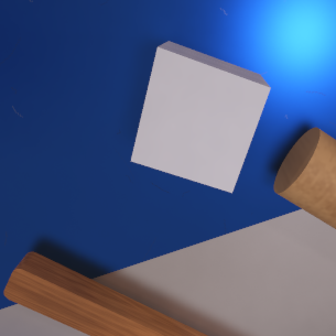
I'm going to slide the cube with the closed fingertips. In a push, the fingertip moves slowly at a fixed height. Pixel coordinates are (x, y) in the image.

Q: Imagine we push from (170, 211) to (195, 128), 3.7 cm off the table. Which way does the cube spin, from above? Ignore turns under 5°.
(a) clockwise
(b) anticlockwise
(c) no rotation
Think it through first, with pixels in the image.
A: In the image, it goes mostly up.
The center of mass is at (199, 114). Projected to the push's height, it's at (198, 121).
The push's line passes through the center of mass.
Pushing up, through the center of mass, slides it with almost no turn.
Answer: c
